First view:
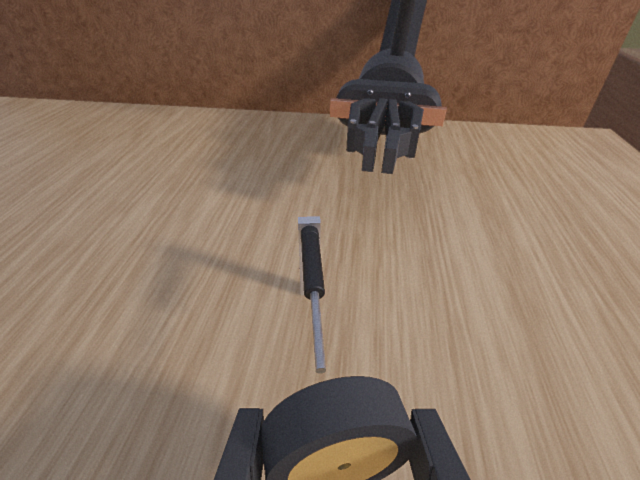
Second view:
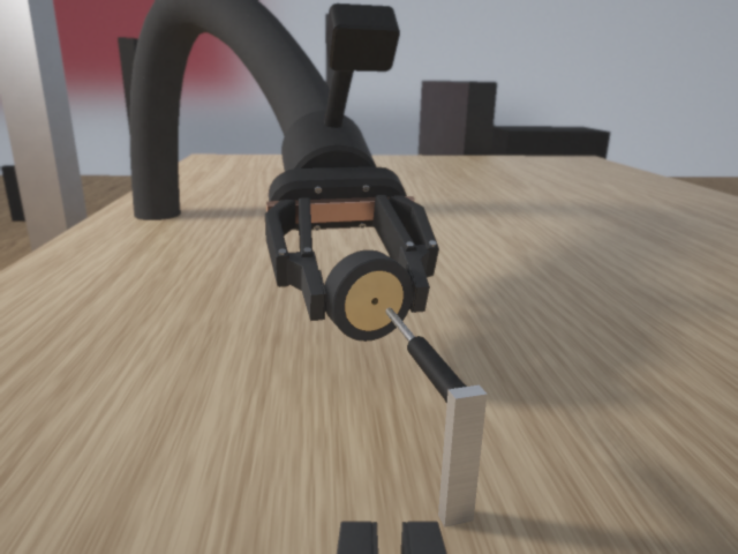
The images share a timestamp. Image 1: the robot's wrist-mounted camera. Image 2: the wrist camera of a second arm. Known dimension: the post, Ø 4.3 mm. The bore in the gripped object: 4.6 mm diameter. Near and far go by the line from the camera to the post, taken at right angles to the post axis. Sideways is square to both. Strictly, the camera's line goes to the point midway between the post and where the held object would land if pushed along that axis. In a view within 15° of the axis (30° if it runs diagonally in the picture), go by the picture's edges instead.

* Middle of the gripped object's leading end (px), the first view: (331, 416)
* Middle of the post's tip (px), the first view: (320, 370)
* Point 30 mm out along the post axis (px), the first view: (327, 452)
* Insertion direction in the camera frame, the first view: [-0.07, -0.63, 0.77]
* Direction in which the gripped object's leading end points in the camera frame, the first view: [-0.22, -0.59, 0.77]
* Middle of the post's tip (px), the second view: (389, 311)
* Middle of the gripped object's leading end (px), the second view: (374, 301)
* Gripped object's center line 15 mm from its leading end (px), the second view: (363, 291)
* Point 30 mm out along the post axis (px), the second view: (373, 291)
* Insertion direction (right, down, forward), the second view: [0.28, 0.33, -0.90]
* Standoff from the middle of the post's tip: 17.8 mm
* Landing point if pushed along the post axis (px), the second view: (384, 313)
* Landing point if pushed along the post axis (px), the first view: (327, 372)
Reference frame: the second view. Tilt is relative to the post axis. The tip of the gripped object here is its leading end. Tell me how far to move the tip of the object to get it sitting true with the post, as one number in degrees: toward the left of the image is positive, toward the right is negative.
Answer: 6°
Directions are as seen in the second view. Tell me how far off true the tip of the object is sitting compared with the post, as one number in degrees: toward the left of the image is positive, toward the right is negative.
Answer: -6°
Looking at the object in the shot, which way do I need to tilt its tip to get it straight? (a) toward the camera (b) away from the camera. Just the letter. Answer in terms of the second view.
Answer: a
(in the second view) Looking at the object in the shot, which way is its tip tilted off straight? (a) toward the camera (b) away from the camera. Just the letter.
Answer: b
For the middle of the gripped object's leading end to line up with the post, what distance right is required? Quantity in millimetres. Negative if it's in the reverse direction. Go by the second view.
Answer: 2.9
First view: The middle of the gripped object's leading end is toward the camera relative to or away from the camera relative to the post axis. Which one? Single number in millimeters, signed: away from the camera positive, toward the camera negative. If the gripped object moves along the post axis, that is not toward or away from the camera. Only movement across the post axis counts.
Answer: 1.5
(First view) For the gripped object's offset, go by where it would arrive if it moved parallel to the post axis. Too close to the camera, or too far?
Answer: Too far.
